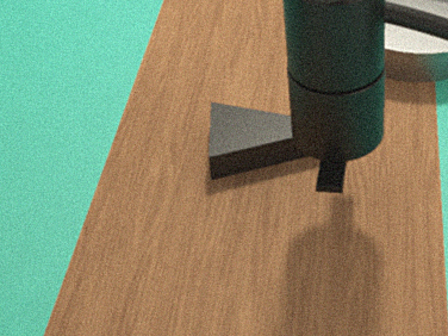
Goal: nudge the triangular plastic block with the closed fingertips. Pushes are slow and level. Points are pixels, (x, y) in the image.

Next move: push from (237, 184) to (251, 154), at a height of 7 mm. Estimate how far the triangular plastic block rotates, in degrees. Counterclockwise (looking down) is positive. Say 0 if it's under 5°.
-16
